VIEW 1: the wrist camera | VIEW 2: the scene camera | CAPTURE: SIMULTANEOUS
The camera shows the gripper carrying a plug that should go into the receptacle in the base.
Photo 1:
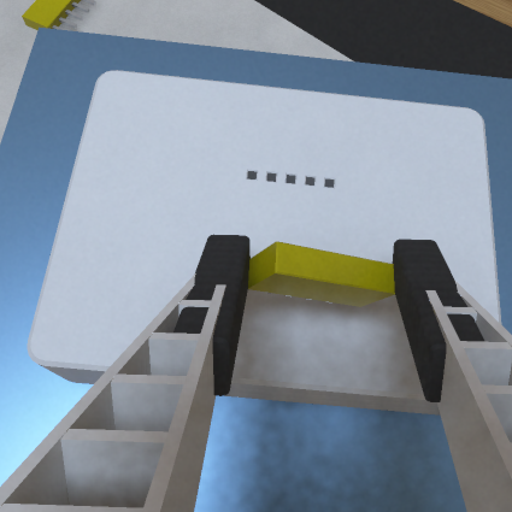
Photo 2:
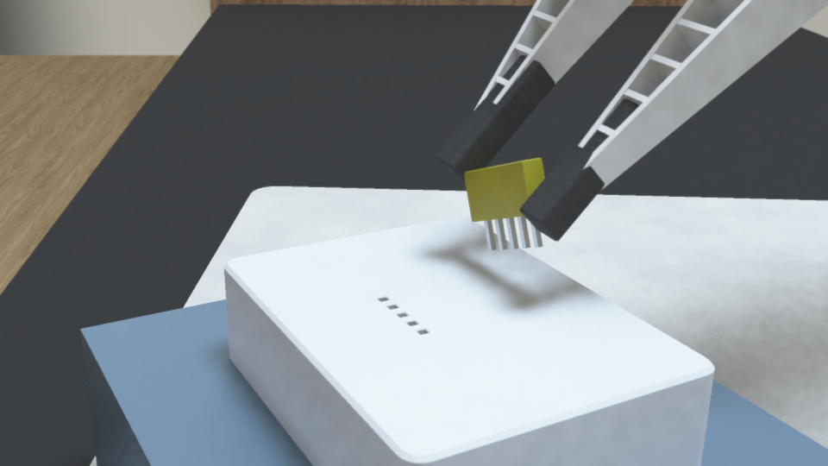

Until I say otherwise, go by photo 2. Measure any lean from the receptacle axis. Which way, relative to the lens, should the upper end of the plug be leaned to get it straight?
Toward the lens
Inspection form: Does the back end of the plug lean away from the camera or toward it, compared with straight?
The back end leans 19° away from the camera.
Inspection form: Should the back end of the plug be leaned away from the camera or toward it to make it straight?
The back end should be leaned 19° toward the camera.
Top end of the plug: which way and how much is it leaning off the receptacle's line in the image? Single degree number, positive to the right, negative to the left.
-12°
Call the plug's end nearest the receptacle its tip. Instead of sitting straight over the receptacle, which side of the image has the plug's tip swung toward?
Right
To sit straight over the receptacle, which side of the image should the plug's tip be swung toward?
Left
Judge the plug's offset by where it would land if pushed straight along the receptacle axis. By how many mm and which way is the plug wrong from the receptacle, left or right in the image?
27.6 mm right
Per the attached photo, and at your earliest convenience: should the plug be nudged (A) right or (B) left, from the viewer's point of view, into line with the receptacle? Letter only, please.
B
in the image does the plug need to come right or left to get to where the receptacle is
left
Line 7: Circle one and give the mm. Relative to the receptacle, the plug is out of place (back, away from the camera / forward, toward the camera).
Back, away from the camera, 18.6 mm
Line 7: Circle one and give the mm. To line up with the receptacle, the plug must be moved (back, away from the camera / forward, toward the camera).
Forward, toward the camera, 18.6 mm
